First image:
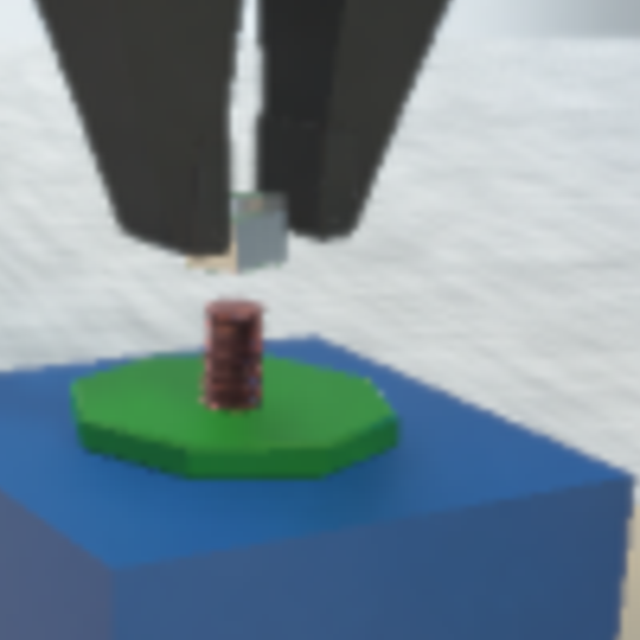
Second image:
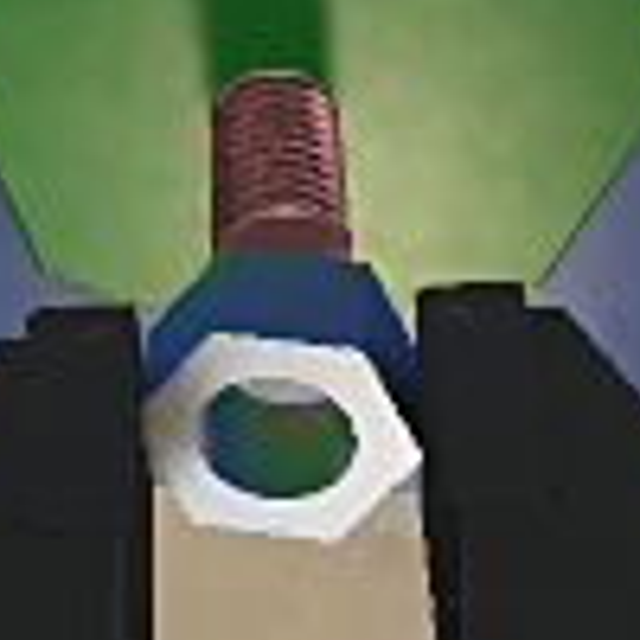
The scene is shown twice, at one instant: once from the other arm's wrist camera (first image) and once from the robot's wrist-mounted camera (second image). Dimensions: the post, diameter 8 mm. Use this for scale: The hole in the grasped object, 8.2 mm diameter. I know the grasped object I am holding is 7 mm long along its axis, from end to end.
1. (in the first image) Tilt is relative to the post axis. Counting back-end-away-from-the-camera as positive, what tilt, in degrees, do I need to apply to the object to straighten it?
4 degrees

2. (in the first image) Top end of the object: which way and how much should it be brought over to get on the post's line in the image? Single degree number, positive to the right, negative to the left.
6°

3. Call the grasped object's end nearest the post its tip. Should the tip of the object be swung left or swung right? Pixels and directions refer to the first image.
It should be swung left.
